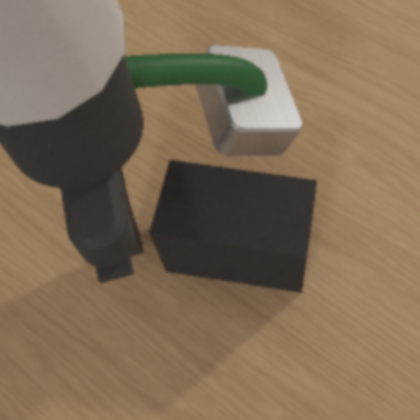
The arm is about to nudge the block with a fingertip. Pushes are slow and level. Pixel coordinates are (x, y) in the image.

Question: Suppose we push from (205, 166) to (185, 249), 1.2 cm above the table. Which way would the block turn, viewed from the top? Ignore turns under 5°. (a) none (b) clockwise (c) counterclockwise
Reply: c
